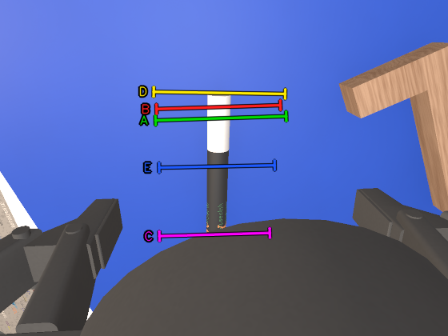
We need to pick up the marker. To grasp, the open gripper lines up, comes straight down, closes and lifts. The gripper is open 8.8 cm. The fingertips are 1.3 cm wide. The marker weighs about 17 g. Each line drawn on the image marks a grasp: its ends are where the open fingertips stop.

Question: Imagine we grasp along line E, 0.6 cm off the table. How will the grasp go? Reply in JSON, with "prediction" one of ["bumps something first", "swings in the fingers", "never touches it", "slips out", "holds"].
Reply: {"prediction": "holds"}
